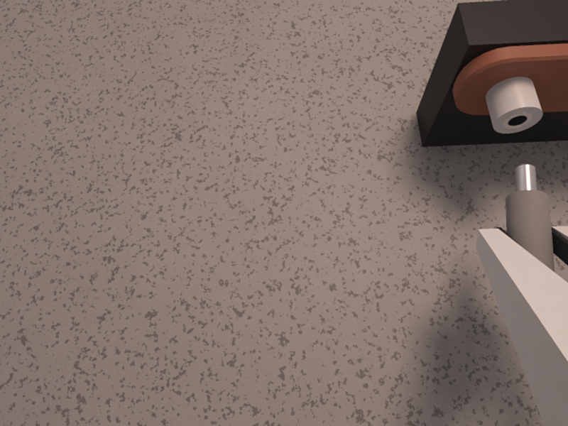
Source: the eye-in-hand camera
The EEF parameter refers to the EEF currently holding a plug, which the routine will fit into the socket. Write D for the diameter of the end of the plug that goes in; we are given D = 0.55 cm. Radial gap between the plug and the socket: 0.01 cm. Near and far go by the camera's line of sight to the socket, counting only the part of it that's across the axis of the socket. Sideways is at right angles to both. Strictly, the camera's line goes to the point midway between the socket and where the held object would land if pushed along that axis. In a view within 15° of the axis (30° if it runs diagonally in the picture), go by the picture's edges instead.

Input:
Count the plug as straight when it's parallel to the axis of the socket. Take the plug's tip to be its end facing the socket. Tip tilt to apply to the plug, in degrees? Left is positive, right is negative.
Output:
+9.5°
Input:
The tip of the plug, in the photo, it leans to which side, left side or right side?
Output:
right
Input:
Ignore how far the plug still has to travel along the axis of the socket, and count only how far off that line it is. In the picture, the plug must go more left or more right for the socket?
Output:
More right
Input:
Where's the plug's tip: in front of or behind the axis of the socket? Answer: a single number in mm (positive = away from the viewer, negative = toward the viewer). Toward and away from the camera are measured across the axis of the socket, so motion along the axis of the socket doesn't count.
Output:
-3
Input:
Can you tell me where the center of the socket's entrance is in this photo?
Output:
(517, 120)
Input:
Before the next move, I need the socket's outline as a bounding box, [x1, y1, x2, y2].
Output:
[507, 115, 527, 125]
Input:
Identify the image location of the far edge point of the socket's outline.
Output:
(518, 124)
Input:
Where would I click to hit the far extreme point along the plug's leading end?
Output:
(525, 169)
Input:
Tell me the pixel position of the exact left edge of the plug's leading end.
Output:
(517, 167)
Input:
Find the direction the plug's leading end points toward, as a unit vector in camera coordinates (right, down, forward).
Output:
[0.17, -0.91, 0.39]
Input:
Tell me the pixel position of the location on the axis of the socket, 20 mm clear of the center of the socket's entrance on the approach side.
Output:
(533, 173)
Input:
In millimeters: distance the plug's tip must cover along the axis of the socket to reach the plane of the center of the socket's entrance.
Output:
18 mm
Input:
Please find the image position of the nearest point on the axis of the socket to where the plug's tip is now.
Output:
(531, 169)
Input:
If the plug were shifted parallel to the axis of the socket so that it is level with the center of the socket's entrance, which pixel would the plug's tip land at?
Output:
(510, 117)
